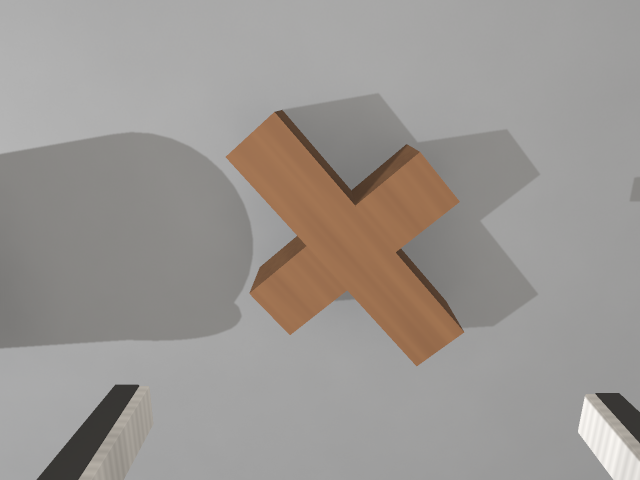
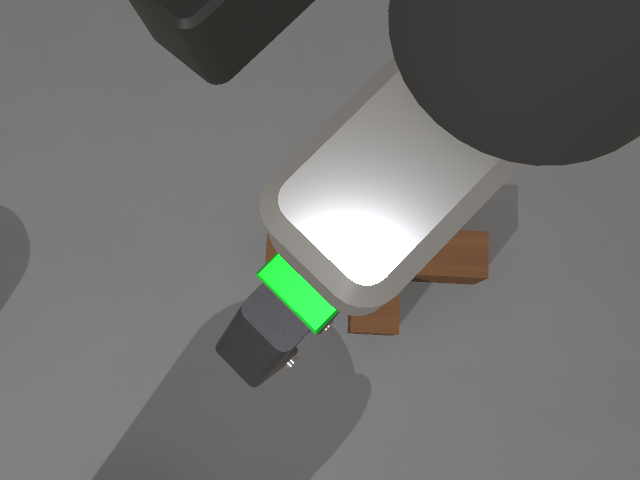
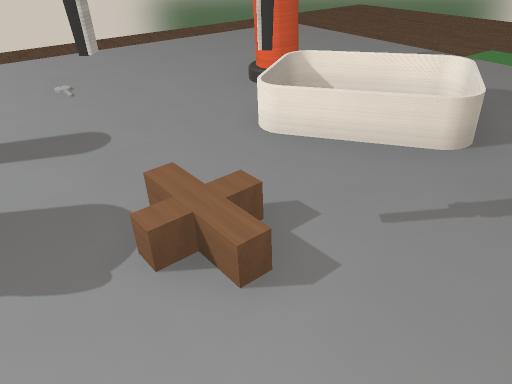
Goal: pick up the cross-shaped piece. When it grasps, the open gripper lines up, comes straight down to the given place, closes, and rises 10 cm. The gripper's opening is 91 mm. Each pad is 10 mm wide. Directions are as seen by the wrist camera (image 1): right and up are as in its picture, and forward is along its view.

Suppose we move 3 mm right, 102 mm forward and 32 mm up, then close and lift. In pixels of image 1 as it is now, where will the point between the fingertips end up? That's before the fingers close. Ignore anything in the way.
[349, 249]

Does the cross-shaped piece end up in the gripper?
Yes.
